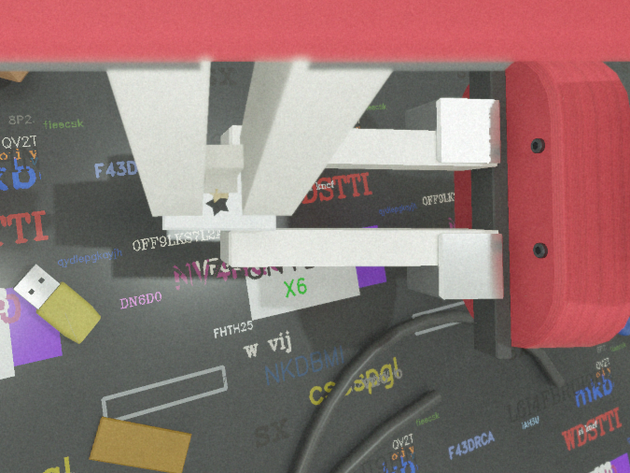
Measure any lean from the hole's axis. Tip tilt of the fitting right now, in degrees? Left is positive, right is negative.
+2°
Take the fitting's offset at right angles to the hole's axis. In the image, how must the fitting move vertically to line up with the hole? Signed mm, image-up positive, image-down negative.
-3.1 mm
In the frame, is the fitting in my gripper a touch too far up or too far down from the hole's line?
up
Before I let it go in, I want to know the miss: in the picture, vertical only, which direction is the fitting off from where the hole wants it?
Up
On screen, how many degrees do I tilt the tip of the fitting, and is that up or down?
15°, up
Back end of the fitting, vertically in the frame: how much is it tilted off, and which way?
15°, up
